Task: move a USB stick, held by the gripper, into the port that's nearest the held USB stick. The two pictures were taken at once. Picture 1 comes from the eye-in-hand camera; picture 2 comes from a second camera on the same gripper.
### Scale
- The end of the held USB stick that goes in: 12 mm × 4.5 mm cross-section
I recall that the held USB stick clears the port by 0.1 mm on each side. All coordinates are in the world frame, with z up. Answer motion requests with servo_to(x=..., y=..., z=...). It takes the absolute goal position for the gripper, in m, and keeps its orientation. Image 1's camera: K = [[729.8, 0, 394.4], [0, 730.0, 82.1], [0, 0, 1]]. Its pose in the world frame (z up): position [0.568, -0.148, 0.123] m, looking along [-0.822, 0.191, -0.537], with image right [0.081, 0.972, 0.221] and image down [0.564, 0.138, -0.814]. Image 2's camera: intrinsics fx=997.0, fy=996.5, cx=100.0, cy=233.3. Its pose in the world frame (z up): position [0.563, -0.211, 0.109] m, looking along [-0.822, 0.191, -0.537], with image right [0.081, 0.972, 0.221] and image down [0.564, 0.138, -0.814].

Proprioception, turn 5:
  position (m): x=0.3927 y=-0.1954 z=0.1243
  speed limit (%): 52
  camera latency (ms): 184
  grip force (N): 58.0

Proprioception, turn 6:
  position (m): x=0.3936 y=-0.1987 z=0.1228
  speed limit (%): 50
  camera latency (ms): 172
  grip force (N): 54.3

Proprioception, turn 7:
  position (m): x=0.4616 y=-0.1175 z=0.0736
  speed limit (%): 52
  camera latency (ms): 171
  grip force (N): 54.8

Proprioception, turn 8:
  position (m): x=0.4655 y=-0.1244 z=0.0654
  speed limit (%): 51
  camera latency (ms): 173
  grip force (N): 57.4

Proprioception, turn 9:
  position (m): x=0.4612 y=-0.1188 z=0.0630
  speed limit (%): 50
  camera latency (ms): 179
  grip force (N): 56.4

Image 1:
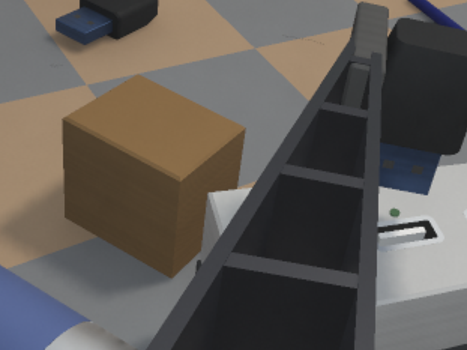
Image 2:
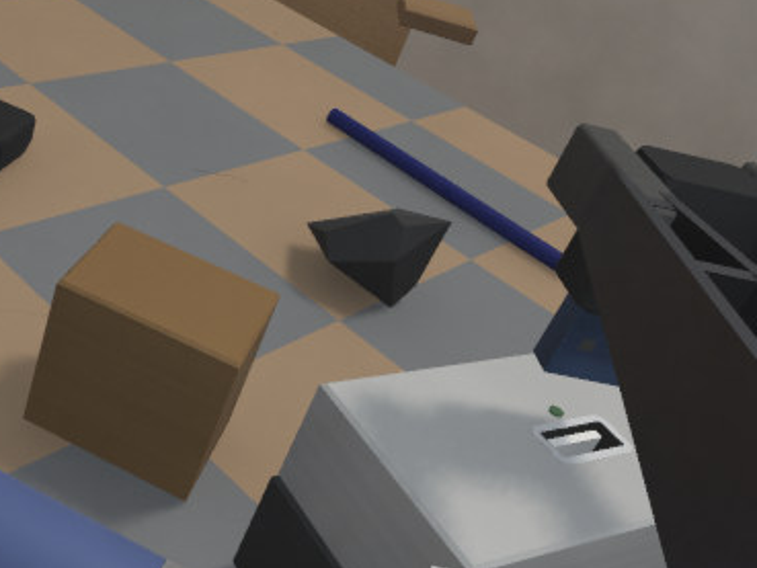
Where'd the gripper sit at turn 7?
x=0.4616 y=-0.1175 z=0.0736
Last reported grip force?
56.4 N
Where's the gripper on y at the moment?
-0.1188
